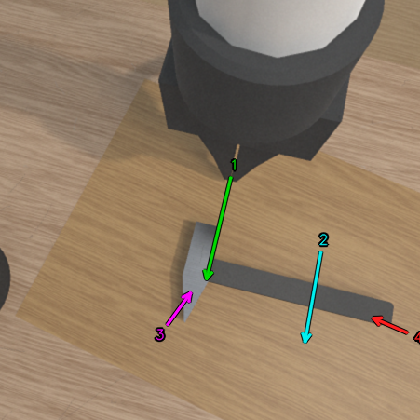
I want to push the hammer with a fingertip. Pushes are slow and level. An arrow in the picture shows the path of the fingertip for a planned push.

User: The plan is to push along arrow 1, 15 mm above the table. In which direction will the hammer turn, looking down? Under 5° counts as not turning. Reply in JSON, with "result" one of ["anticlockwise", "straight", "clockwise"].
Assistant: {"result": "straight"}
